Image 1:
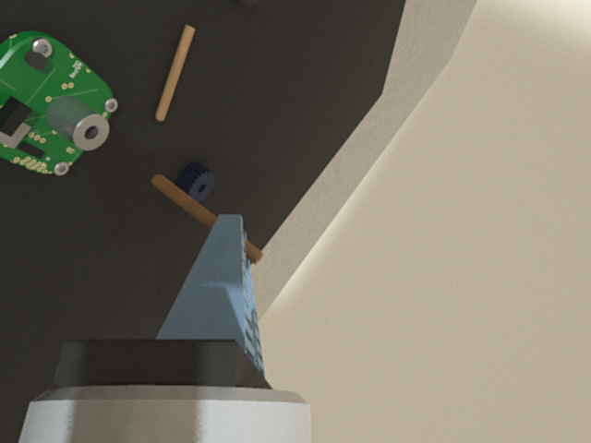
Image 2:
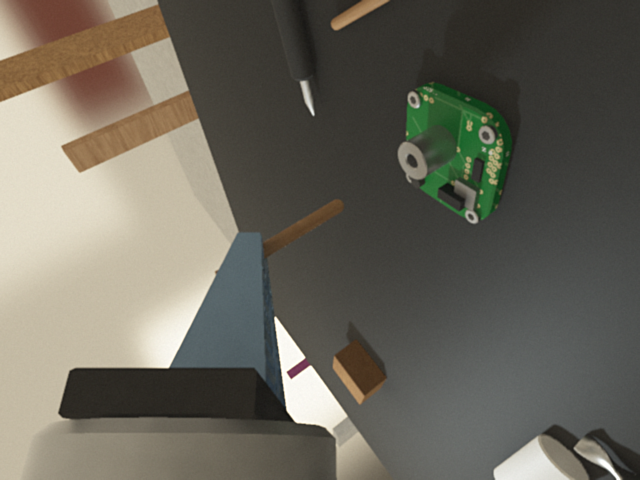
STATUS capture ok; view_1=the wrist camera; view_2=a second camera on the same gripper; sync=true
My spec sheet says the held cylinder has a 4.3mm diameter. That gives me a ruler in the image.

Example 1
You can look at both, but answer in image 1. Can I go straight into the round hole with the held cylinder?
No. Tilt the held cylinder's rear end 2° up in the image and 2° closer to the camera, pivoting on its tip. Then push it straight in.
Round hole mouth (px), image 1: [92, 133]
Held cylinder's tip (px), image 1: [154, 177]
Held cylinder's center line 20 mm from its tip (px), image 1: [199, 212]
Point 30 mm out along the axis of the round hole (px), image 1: [155, 178]
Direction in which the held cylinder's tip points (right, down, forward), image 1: [-0.79, -0.58, 0.20]
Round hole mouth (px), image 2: [411, 161]
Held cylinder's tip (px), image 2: [342, 203]
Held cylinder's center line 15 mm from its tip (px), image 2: [304, 226]
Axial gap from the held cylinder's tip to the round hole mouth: 30 mm
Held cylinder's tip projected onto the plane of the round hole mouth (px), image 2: [411, 161]
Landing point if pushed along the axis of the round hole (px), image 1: [92, 133]
